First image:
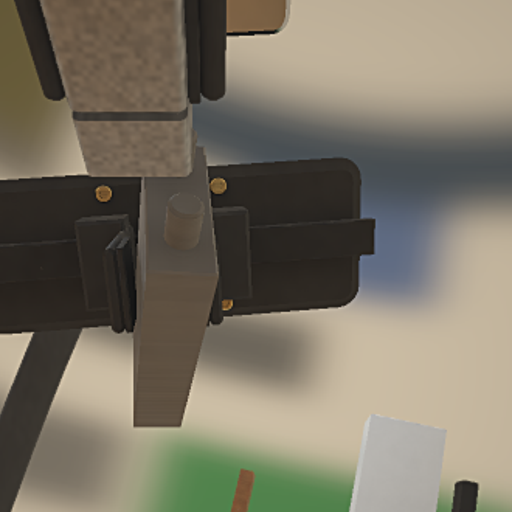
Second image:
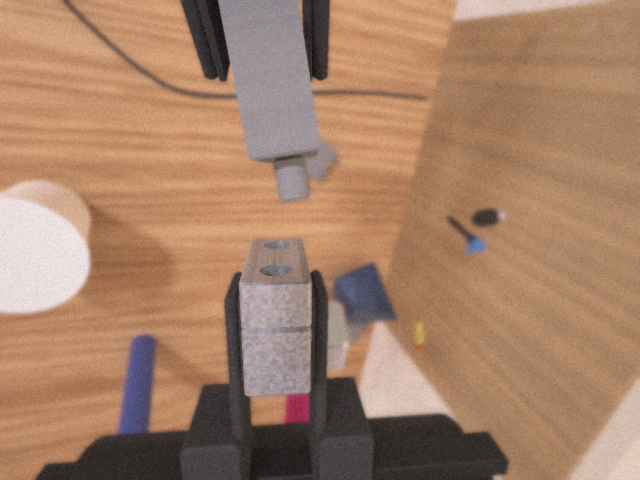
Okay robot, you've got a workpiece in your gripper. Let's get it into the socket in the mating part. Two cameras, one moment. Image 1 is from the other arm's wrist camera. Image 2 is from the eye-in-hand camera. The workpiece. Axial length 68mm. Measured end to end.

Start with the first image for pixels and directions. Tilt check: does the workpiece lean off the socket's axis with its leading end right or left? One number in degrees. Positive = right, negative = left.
+9.8

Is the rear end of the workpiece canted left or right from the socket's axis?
left

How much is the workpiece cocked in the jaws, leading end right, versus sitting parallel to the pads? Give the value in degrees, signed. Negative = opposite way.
+9.3

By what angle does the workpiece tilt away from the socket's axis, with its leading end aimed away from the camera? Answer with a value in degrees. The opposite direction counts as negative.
+4.0

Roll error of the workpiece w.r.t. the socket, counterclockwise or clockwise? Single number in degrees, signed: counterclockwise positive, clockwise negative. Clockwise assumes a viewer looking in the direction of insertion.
-4.3

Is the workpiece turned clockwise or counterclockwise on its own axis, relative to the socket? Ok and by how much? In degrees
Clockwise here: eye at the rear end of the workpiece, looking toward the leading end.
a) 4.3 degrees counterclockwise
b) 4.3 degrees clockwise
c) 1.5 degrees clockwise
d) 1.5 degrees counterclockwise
b

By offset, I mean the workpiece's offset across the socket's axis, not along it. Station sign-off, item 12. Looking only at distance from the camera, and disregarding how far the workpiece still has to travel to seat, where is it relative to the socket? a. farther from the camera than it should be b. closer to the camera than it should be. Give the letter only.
a

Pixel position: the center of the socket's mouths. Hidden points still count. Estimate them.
(146, 98)

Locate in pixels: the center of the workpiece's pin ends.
(183, 165)

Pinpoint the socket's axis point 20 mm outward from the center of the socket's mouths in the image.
(158, 197)

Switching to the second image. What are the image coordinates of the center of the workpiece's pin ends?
(297, 196)

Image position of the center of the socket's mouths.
(276, 256)

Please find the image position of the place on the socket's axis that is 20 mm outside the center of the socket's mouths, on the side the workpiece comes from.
(274, 166)

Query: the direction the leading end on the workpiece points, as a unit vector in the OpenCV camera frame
[0.16, 0.97, 0.20]

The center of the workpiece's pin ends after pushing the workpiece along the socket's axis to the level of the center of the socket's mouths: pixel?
(297, 257)

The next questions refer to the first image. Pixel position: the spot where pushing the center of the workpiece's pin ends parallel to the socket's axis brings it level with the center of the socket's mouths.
(178, 92)
